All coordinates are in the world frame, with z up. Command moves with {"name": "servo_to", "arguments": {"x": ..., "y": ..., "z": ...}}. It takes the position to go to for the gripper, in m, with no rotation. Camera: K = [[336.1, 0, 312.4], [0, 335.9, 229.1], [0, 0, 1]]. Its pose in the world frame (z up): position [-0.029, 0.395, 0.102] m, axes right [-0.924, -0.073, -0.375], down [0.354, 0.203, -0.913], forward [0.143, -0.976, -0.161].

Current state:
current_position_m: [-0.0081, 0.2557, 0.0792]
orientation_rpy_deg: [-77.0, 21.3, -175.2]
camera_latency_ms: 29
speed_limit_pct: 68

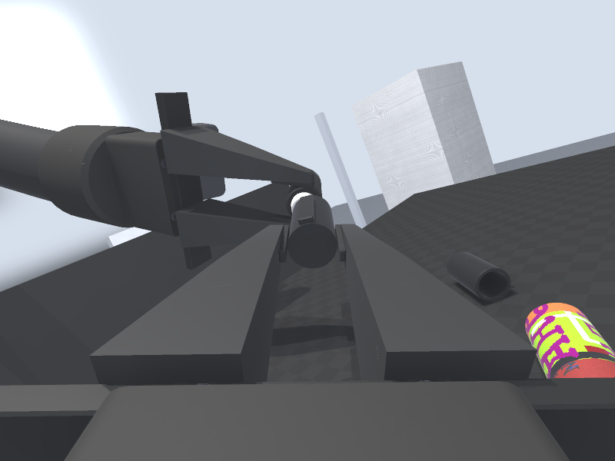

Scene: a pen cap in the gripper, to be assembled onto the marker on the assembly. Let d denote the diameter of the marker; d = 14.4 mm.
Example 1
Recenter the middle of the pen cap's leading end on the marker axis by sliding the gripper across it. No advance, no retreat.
{"name": "servo_to", "arguments": {"x": -0.0041, "y": 0.2559, "z": 0.0801}}
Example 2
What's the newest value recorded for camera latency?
29 ms
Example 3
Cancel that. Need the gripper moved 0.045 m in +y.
{"name": "servo_to", "arguments": {"x": -0.0081, "y": 0.3007, "z": 0.0792}}
